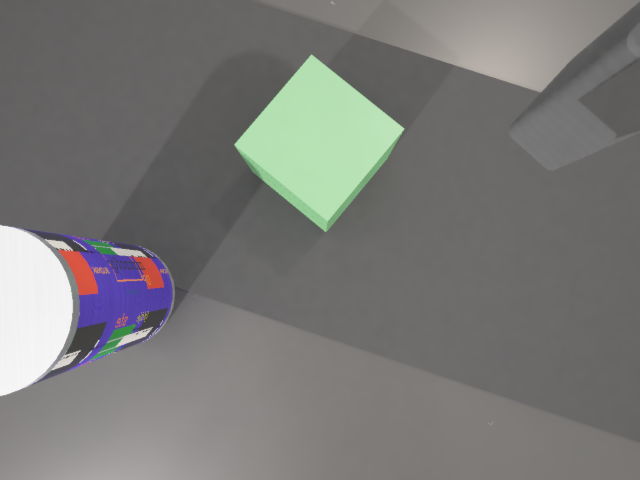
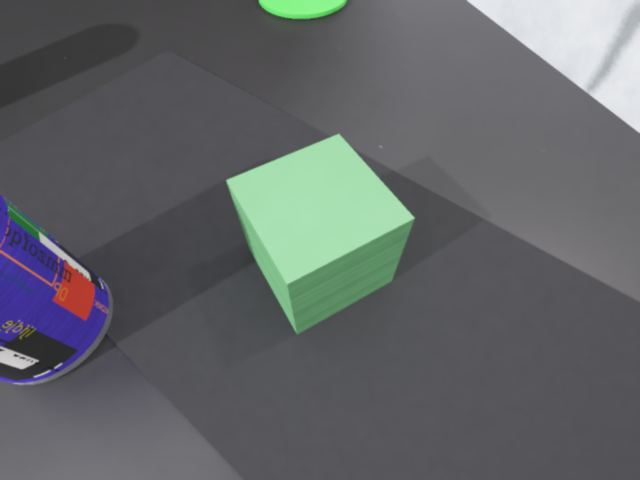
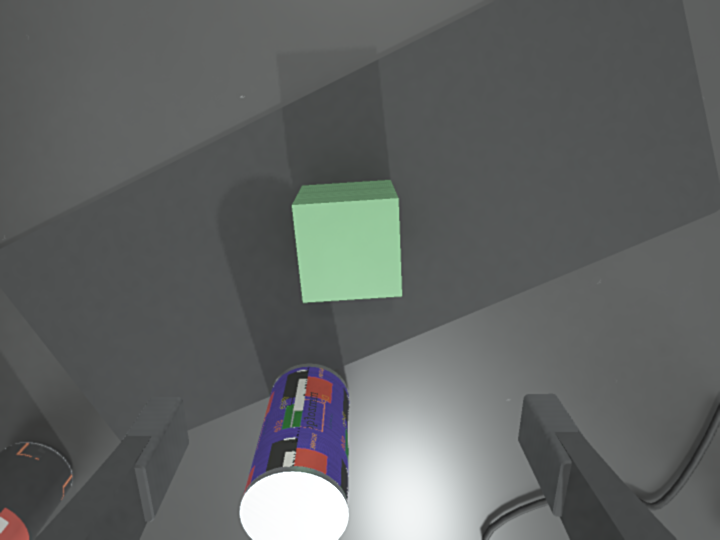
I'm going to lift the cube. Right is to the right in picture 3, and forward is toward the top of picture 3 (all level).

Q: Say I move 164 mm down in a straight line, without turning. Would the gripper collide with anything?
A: No
